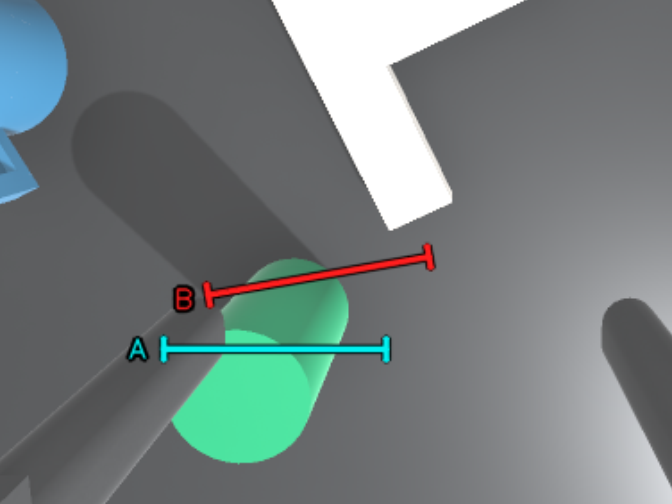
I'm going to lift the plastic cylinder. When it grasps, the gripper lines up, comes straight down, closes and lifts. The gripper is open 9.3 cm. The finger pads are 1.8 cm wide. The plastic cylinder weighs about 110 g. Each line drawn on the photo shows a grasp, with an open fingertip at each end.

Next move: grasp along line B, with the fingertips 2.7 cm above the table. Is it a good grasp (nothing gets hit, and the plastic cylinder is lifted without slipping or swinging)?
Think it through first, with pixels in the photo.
Open fingertips: (208, 294) and (428, 256)
Way in: clear.
The fingers overlap it by 3.5 cm from their tips.
They only catch its edge, so the first finger pushes it aside.
Answer: No
